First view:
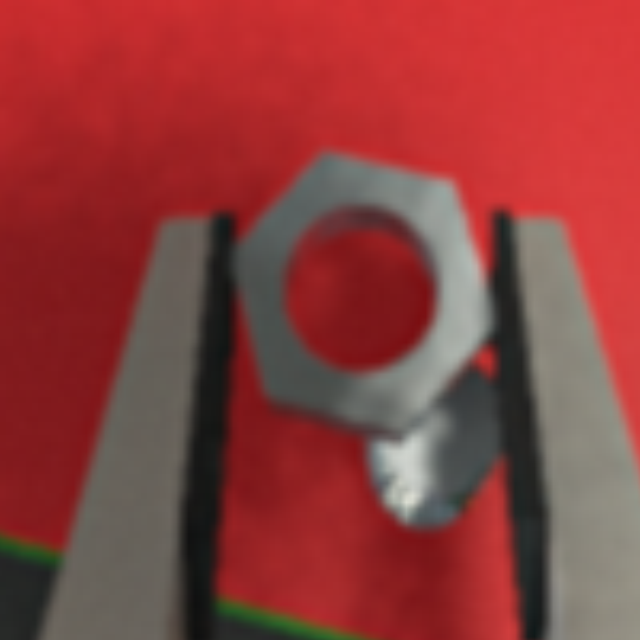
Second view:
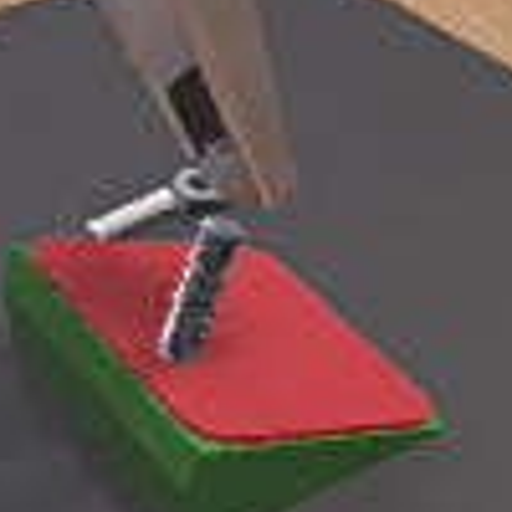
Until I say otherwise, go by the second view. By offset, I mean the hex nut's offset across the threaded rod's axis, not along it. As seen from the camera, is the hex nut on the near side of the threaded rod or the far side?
far
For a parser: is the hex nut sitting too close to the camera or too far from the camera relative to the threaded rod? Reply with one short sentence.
It is too far from the camera.
